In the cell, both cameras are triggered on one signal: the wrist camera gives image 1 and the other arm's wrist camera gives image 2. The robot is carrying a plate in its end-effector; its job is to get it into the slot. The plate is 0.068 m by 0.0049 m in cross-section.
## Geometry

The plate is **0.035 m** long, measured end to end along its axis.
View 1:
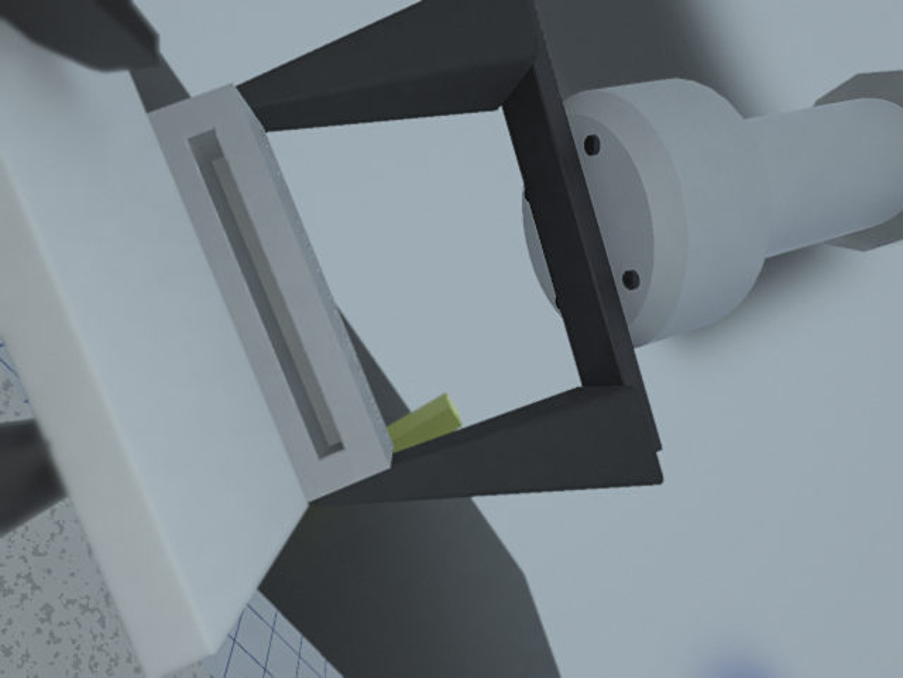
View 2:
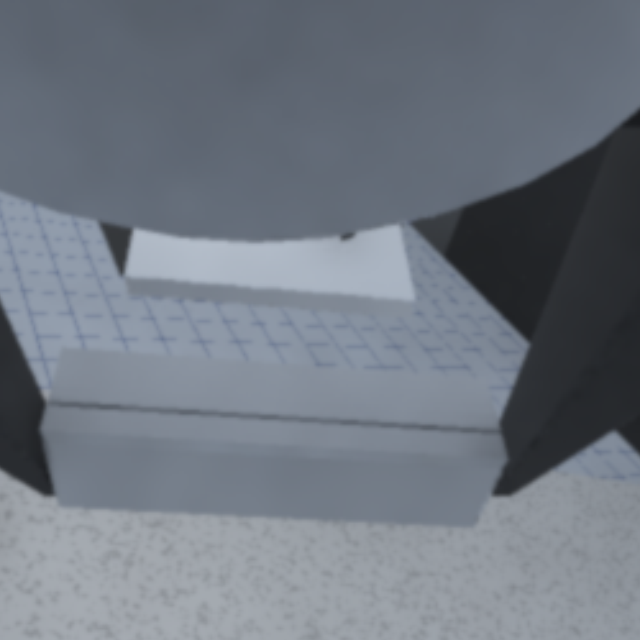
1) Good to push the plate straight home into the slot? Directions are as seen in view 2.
Yes. It's lined up and straight, so guide it straight in.

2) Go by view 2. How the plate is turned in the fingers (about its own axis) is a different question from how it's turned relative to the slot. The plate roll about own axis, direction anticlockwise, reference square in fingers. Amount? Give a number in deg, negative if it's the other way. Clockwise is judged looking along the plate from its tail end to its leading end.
22

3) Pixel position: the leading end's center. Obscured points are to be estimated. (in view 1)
(192, 274)

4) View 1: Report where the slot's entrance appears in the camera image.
(265, 295)

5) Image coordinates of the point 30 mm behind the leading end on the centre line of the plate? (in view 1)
(38, 228)

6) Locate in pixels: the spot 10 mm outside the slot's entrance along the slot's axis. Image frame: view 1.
(251, 290)

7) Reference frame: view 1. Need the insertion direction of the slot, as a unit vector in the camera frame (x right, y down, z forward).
[-0.07, 0.00, 1.00]

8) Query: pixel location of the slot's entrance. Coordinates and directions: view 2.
(275, 402)

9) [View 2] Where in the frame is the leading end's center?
(272, 297)

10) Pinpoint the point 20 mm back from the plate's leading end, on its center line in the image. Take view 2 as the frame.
(271, 251)

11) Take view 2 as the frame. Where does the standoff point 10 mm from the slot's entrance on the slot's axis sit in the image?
(275, 371)

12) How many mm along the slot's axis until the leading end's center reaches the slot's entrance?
37 mm

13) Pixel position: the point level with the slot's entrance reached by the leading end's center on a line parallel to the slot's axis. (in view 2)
(274, 402)

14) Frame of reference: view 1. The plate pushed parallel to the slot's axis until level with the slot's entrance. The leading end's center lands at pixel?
(266, 296)

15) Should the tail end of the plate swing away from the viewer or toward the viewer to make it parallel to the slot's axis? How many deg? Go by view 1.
0°

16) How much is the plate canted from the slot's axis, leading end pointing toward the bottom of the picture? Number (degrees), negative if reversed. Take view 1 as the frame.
0
